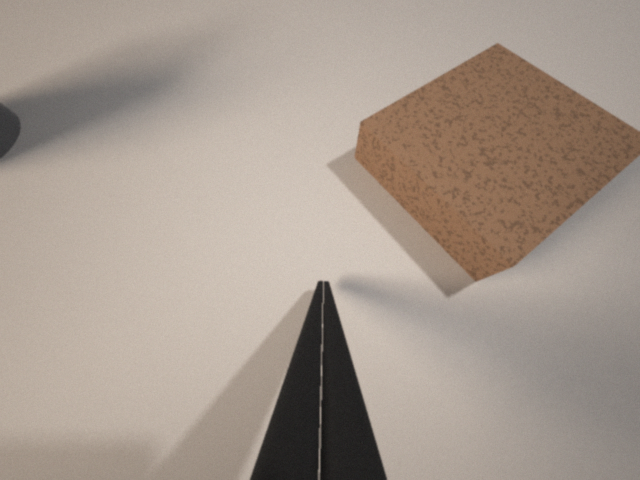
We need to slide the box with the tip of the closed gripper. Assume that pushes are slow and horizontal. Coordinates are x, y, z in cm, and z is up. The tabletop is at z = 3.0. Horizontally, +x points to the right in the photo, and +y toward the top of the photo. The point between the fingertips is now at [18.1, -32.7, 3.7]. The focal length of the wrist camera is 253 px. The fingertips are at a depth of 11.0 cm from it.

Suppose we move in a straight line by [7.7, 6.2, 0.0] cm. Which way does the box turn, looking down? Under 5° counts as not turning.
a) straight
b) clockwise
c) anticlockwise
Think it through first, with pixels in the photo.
The push goes from [323, 285] to [469, 167].
In the photo, it goes mostly right.
The center of mass is at [487, 150]. Projected to the push's height, it's at [481, 157].
The push's line passes through the center of mass.
Pushing right, through the center of mass, slides it with almost no turn.
Answer: a

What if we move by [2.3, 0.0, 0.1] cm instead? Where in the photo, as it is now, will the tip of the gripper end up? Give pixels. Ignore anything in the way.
[377, 284]

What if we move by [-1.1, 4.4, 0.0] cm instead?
[300, 198]
